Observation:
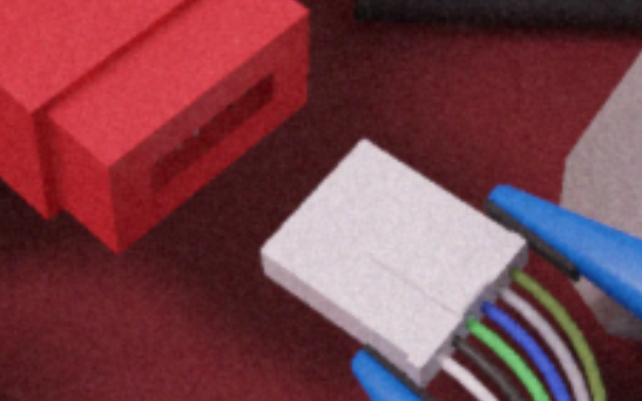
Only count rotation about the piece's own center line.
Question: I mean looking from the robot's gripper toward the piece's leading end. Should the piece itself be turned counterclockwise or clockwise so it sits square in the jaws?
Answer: counterclockwise
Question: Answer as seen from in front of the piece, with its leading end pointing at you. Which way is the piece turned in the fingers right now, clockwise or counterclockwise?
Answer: counterclockwise
